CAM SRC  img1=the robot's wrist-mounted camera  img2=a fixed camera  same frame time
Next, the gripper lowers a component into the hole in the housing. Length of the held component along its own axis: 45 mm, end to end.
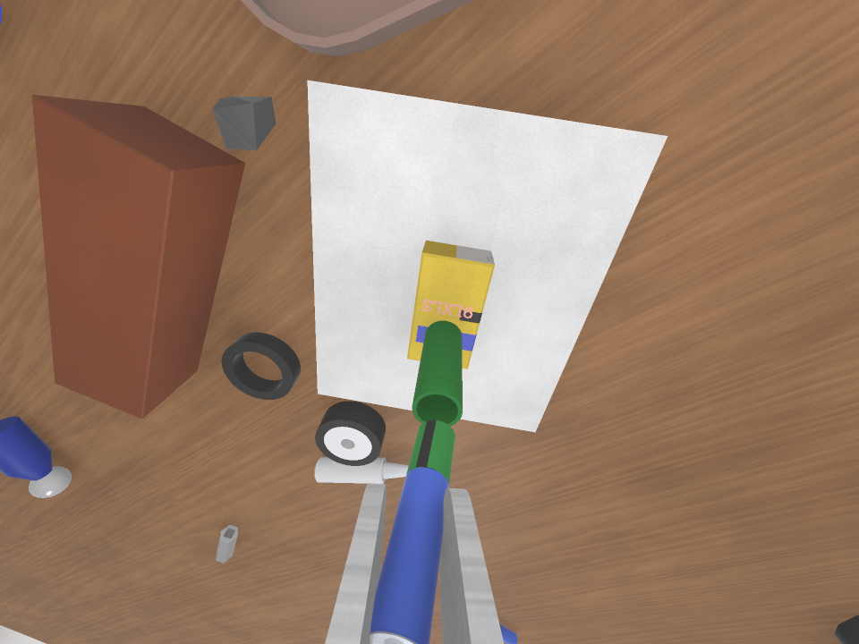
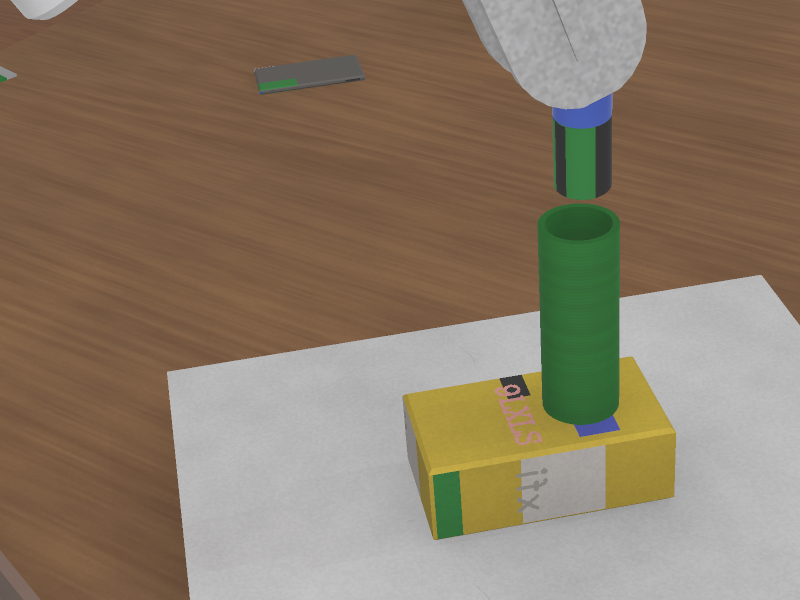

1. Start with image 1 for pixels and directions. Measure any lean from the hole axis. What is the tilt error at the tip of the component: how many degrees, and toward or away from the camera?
2° away from the camera
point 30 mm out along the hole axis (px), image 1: (428, 514)
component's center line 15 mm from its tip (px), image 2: (582, 114)
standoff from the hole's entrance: 7.5 mm
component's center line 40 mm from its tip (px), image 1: (401, 616)
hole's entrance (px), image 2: (578, 223)
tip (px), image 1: (436, 433)
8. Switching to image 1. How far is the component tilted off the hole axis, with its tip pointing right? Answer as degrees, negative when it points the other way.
+5
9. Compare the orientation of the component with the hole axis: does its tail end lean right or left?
left
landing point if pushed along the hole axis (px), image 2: (583, 221)
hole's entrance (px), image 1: (437, 410)
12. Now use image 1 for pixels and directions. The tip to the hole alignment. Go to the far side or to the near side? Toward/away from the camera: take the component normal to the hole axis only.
near side
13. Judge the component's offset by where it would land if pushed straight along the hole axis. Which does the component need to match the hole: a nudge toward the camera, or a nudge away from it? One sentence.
It needs a nudge toward the camera.
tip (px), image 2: (582, 185)
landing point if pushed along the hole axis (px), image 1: (438, 413)
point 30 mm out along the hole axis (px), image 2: (576, 72)
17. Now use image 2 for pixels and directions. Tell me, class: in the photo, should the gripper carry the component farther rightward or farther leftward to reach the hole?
It should carry it farther leftward.
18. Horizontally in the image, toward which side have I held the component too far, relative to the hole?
The right.
